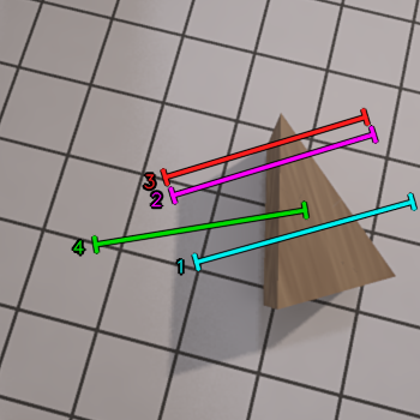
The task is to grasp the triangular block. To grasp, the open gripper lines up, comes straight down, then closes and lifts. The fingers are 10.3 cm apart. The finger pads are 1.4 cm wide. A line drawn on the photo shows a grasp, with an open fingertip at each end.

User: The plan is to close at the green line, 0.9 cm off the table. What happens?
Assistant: A finger hits the triangular block on the way in.
